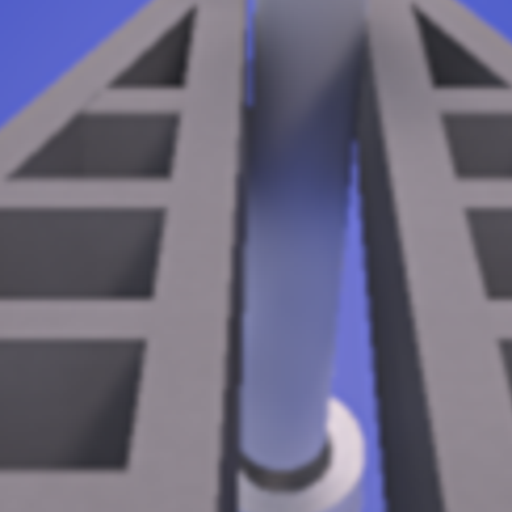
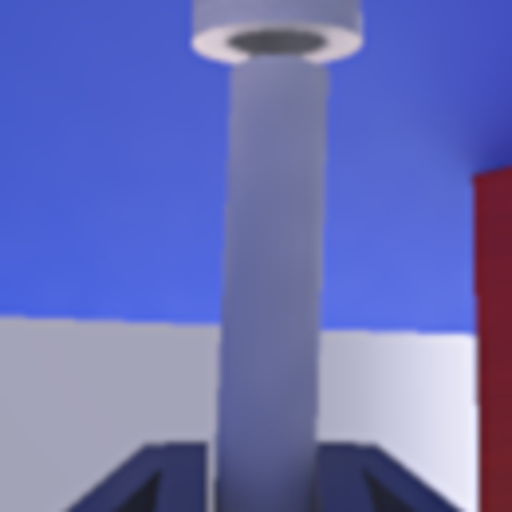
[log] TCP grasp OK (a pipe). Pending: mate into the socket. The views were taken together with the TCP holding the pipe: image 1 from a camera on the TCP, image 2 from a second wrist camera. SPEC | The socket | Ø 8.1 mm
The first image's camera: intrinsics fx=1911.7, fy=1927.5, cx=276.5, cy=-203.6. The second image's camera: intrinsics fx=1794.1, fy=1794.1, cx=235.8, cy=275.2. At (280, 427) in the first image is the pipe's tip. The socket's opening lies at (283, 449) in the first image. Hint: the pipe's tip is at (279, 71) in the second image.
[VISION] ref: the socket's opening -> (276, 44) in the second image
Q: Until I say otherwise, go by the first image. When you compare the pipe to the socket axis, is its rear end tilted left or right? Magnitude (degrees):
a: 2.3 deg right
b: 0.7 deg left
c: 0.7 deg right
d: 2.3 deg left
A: a
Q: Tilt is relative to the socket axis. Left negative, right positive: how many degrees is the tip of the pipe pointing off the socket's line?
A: -2.3°
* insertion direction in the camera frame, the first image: [0.00, 0.83, 0.56]
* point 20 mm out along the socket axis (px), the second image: (277, 295)
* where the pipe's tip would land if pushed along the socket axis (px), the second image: (279, 46)
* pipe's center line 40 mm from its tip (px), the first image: (304, 94)
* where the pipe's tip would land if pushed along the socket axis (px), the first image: (280, 443)
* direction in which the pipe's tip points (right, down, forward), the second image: [0.04, -0.98, 0.22]
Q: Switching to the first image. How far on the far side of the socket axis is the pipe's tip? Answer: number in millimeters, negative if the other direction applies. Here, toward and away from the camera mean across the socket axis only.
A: +0.6
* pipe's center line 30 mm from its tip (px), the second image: (265, 448)
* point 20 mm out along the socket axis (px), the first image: (284, 281)
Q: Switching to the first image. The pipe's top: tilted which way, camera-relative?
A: Toward the camera.
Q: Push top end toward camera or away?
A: away
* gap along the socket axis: 2.1 mm
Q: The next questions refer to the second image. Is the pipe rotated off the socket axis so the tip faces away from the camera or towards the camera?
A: away
